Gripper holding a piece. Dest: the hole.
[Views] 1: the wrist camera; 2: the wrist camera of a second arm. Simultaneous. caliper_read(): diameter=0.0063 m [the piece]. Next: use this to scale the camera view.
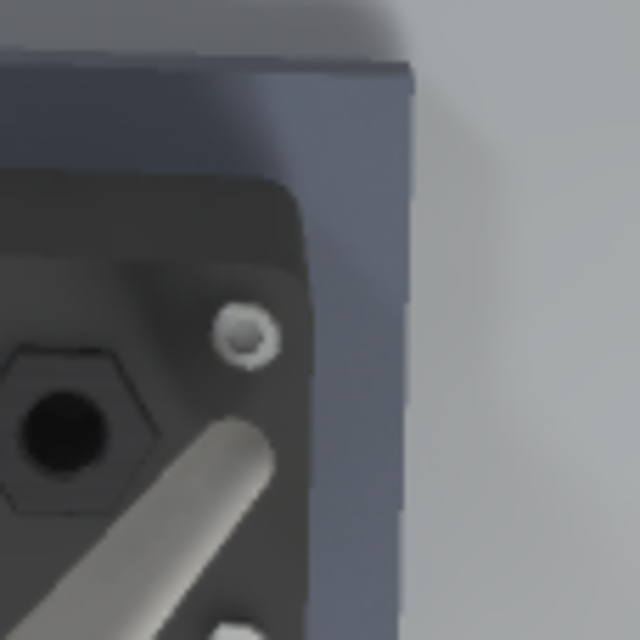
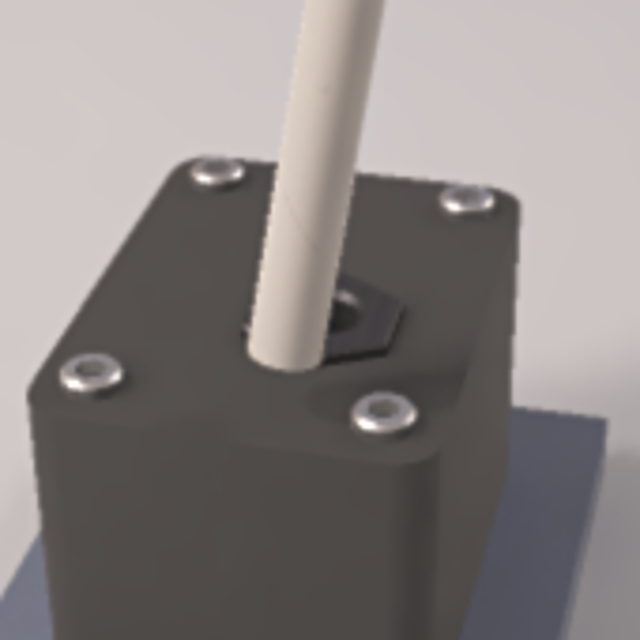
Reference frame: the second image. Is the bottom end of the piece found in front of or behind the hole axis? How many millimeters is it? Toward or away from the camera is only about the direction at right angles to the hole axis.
in front, 13.3 mm
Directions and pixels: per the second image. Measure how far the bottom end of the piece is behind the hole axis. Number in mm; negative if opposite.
-13.3
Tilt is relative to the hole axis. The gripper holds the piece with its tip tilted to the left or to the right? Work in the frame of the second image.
The tip is tilted to the left.
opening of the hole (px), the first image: [63, 434]
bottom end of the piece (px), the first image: [233, 459]
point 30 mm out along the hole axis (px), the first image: [42, 557]
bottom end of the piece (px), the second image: [284, 352]
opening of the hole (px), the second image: [324, 311]
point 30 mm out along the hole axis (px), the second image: [322, 11]
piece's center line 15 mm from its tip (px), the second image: [312, 192]
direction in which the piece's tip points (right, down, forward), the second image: [-0.17, 0.90, 0.41]
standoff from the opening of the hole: 4.1 mm
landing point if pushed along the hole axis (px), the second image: [285, 392]
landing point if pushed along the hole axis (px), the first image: [233, 443]
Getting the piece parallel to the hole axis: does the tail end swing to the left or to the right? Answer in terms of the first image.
right
